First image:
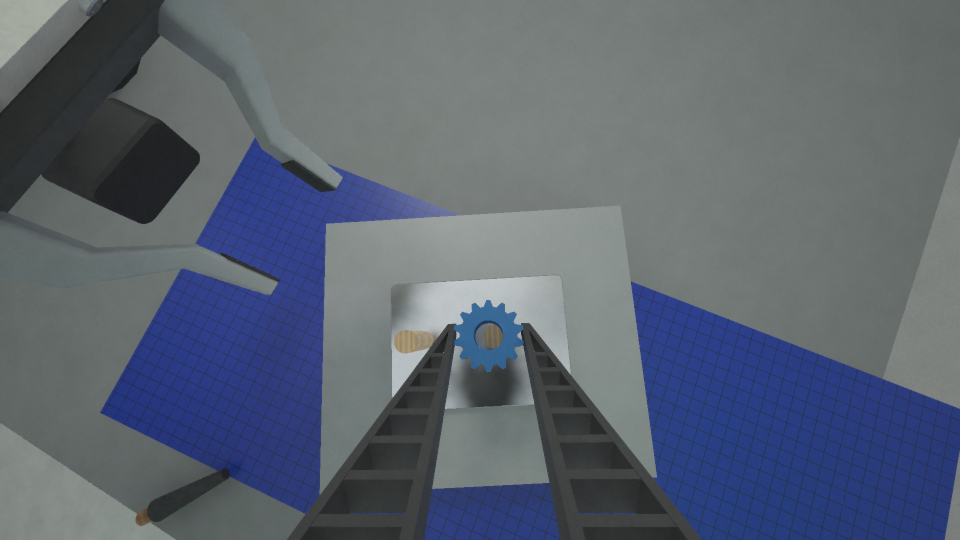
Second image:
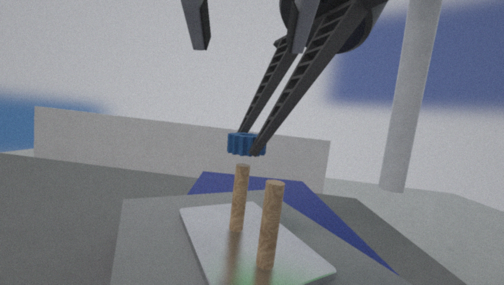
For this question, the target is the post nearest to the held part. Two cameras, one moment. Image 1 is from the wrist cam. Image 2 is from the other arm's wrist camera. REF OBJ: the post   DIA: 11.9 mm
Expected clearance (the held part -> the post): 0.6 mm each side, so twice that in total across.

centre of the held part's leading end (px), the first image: (489, 336)
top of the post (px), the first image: (494, 336)
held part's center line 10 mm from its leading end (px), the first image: (488, 335)
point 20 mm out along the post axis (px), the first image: (495, 336)
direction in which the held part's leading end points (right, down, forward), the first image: [0.04, 0.24, 0.97]
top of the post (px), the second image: (243, 164)
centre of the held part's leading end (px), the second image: (246, 152)
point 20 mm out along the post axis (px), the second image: (246, 140)
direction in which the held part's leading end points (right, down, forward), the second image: [-0.07, 0.99, 0.14]
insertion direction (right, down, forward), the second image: [-0.11, 0.99, 0.10]
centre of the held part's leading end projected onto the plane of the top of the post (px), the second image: (244, 165)
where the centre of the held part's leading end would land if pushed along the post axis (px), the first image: (489, 336)
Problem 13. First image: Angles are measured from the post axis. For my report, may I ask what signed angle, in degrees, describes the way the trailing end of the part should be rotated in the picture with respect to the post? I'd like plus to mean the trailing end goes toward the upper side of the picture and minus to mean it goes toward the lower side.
-3°
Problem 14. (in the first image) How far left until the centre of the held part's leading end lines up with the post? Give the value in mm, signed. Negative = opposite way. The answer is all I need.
-2.7
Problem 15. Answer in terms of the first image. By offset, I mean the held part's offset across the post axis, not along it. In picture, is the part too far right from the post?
No
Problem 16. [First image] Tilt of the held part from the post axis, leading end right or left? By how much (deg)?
1° right
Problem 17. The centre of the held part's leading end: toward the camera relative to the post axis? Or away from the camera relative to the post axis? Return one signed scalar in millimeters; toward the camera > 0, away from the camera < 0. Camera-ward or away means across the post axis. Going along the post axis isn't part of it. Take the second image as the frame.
2.4
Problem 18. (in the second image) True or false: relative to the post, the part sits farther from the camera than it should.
False
